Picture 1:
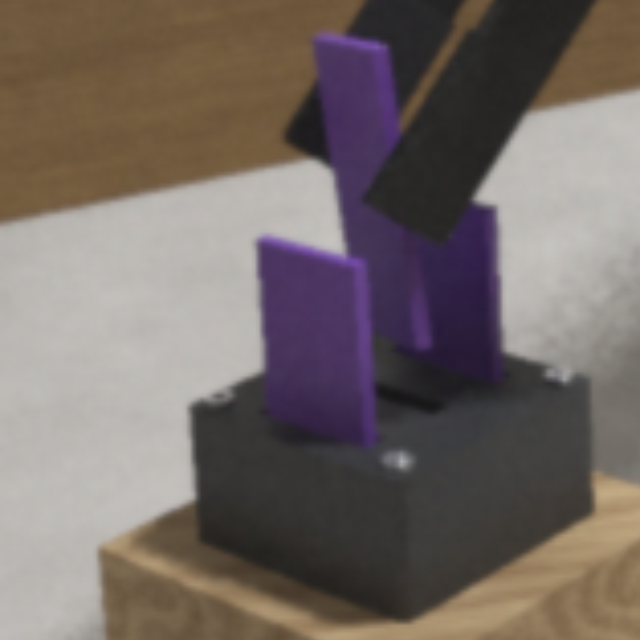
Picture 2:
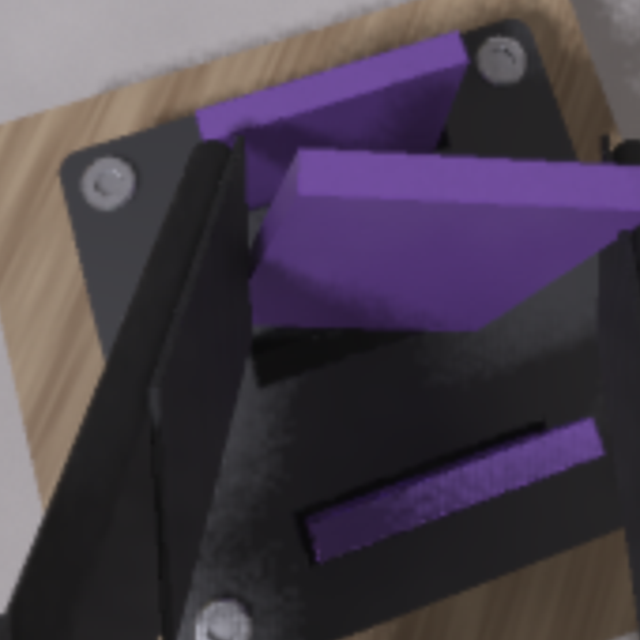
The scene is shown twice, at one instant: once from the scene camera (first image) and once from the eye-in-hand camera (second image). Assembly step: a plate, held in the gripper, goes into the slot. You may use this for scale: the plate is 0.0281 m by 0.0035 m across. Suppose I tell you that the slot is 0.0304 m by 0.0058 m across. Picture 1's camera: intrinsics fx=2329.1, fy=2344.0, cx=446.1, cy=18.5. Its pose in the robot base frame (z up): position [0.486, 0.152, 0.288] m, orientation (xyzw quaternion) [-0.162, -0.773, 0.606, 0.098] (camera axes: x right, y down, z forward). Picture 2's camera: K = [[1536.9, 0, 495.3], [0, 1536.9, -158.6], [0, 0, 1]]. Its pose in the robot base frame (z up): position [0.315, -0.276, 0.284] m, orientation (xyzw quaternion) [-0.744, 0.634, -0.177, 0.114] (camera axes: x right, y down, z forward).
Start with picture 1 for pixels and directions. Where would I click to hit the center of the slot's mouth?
(387, 392)

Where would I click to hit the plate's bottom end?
(393, 336)

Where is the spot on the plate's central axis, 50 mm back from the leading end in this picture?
(357, 102)

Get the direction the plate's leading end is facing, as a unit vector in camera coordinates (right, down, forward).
[0.14, 0.98, 0.16]

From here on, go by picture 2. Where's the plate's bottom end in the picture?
(353, 312)

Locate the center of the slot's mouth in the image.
(375, 319)

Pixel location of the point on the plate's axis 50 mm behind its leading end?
(447, 216)

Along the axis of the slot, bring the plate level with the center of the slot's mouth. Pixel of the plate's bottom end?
(349, 325)

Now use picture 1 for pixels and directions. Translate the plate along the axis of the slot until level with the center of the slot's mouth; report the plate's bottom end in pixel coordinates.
(396, 396)

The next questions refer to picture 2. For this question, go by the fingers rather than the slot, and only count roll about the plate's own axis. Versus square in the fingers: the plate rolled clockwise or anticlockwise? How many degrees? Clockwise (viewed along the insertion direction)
0°

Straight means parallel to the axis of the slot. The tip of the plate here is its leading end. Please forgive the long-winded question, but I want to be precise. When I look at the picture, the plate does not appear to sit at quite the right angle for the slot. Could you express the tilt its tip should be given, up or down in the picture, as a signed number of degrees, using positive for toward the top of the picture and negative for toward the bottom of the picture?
+3°

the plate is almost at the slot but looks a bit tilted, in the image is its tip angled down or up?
its tip is angled down.

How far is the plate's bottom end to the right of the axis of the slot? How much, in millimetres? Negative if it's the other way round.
-3.2

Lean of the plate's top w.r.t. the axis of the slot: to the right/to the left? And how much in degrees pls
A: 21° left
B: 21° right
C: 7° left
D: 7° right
D

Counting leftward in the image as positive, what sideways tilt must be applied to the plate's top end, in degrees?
7°

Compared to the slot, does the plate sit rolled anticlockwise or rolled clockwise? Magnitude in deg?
clockwise, 19°

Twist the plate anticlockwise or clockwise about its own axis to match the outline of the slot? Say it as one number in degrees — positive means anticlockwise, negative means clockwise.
19

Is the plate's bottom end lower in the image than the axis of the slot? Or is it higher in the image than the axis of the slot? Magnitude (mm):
lower, 0.6 mm

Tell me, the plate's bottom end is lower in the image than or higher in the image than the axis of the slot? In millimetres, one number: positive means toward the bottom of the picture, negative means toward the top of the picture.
0.6
